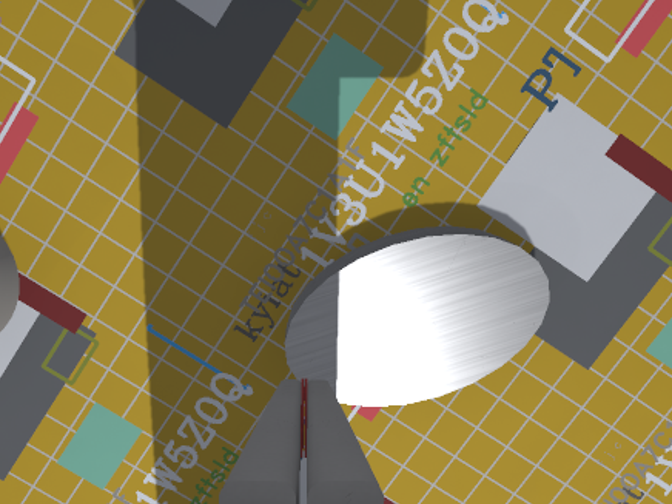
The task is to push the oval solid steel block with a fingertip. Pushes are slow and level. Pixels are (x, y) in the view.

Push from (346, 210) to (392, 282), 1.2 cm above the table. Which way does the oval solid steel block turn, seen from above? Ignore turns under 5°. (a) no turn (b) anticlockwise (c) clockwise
a
